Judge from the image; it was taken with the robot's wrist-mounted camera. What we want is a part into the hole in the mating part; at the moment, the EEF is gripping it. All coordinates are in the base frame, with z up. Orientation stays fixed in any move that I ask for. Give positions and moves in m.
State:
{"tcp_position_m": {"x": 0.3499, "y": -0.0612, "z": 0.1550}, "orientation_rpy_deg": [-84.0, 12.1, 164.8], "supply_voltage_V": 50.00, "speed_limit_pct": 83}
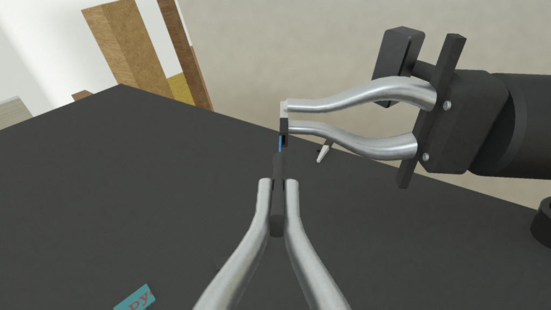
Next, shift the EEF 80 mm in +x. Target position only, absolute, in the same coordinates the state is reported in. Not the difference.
{"x": 0.4299, "y": -0.0612, "z": 0.1550}

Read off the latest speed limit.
83%
